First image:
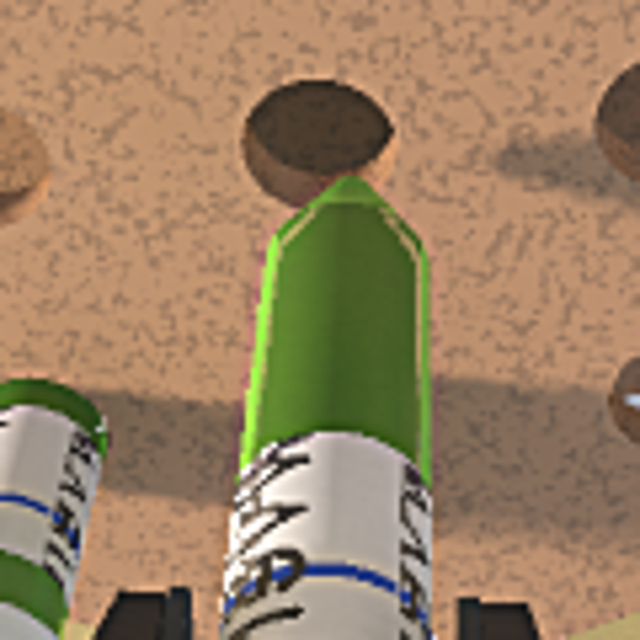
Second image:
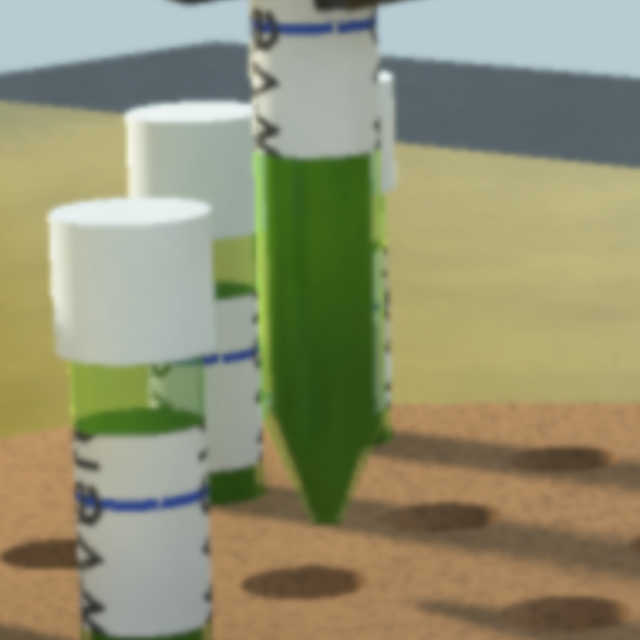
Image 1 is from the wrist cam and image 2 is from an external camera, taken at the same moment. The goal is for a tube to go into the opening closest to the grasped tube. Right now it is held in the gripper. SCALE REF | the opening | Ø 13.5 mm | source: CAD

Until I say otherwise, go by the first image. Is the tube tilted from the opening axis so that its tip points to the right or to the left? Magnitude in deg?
0 degrees
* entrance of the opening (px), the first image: (318, 147)
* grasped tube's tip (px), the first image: (352, 192)
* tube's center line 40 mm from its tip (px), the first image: (332, 511)
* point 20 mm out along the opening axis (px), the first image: (305, 279)
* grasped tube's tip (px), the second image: (326, 522)
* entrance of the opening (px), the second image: (305, 582)
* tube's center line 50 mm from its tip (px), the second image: (314, 44)
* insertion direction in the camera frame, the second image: [0.02, 0.98, 0.20]
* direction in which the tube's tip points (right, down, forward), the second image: [0.02, 0.98, 0.20]
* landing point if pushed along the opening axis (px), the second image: (328, 586)
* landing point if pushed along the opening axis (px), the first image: (355, 149)
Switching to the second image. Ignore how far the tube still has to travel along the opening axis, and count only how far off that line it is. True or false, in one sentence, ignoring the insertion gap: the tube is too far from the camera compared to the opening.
False, it is not too far from the camera.
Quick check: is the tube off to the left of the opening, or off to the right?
It's off to the right.
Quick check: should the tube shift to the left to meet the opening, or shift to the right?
It should shift to the left.
